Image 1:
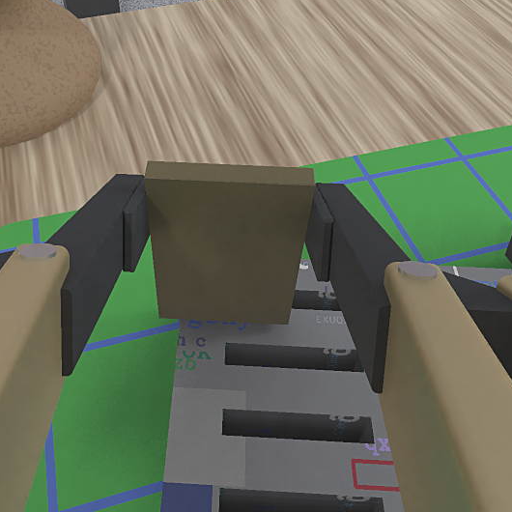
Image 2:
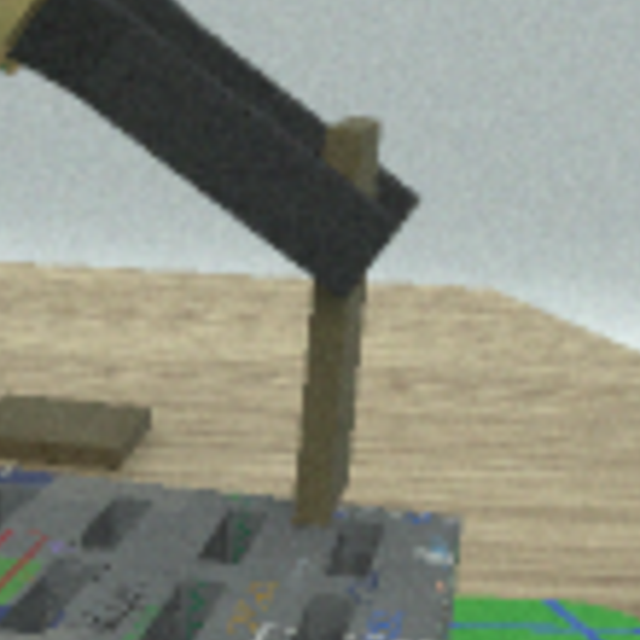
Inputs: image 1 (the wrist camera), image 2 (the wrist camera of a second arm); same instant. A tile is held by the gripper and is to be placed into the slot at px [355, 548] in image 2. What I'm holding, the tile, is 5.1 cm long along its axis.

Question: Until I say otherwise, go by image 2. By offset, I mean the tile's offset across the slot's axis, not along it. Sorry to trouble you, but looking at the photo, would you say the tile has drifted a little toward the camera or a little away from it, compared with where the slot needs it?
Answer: away

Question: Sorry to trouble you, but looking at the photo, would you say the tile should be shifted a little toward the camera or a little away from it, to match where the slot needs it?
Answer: toward

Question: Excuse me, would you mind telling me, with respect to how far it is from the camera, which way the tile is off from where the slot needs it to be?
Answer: Too far from the camera

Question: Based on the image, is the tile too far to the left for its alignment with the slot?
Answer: Yes
